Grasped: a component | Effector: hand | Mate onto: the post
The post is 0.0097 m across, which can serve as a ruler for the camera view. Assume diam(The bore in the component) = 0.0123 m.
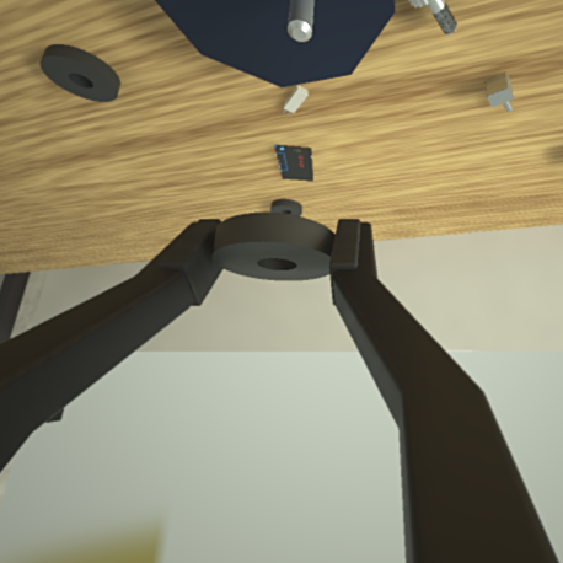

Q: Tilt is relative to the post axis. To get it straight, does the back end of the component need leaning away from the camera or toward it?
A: Away from the camera

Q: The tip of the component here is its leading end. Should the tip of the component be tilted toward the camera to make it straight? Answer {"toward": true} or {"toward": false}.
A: {"toward": true}
